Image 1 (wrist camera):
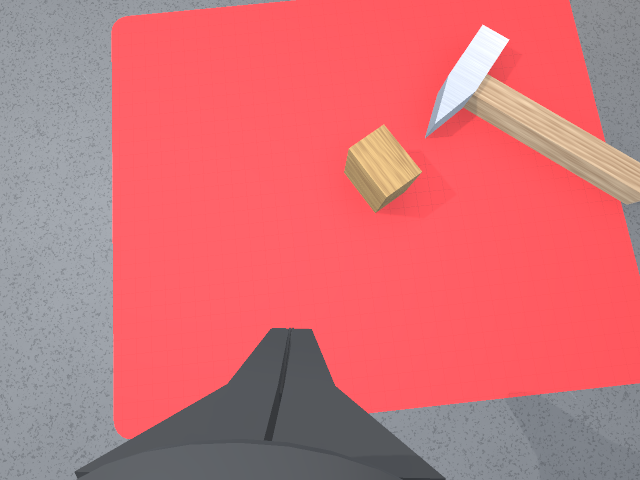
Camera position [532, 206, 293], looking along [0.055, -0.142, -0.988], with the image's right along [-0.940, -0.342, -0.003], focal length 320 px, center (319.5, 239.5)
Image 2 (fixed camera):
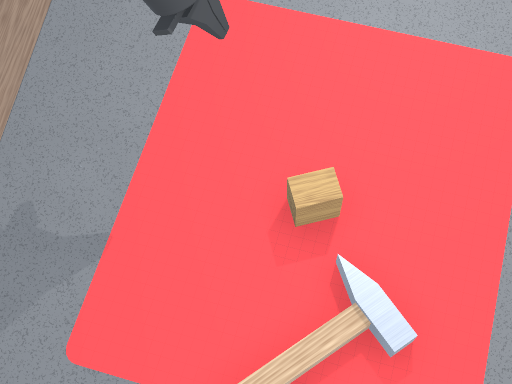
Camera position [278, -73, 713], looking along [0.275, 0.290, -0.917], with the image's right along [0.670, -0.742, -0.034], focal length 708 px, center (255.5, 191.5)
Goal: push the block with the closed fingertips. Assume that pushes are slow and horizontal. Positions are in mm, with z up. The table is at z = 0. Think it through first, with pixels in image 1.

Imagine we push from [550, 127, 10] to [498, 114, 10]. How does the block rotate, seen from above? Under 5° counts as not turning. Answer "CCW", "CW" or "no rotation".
Center of mass: [379, 172]
Path: [332, 200] to [391, 206]
Looking along the push, its line passes 25 mm right of the center of mass.
Pushing on the right turns it counterclockwise.
Answer: CCW
